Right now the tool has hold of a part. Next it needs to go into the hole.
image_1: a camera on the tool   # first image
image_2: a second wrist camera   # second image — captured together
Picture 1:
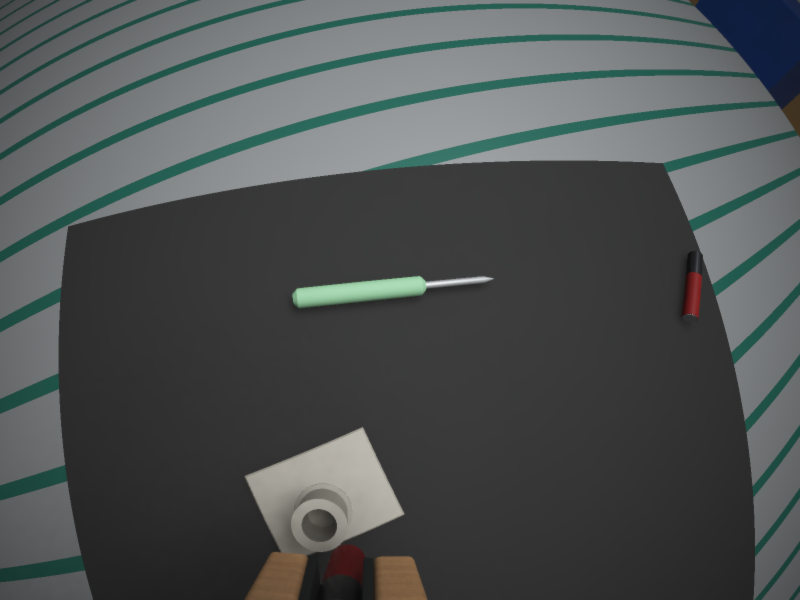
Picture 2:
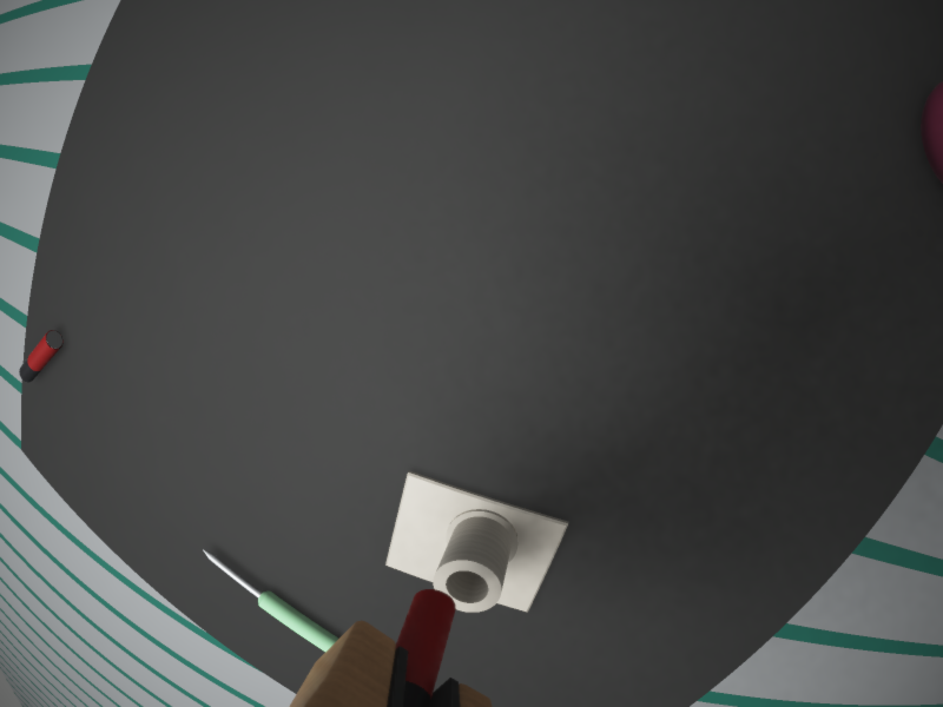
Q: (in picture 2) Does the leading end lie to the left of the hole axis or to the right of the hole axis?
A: Left

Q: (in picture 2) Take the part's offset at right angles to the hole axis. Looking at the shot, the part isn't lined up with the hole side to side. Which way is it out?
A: Left
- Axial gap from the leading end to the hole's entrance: 20 mm
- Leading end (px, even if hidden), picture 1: (348, 559)
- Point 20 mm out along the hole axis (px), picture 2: (451, 634)

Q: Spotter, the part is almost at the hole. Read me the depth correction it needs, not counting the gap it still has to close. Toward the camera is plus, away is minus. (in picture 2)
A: -9 mm

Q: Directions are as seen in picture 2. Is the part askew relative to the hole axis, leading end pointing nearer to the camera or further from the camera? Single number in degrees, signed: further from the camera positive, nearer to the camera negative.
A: -2
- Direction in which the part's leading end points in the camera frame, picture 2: [0.18, -0.27, 0.95]
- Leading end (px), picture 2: (434, 603)
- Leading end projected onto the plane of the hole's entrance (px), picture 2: (453, 556)
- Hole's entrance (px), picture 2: (466, 587)

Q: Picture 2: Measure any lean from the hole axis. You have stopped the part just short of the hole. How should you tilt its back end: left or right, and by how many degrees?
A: Left, 3°

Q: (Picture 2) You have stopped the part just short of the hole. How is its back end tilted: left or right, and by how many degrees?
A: Right, 3°
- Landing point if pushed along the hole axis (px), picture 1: (347, 541)
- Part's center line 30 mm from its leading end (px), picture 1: (340, 596)
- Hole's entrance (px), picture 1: (319, 525)
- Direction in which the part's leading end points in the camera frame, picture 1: [-0.03, 0.30, 0.95]
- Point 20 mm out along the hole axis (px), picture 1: (315, 541)
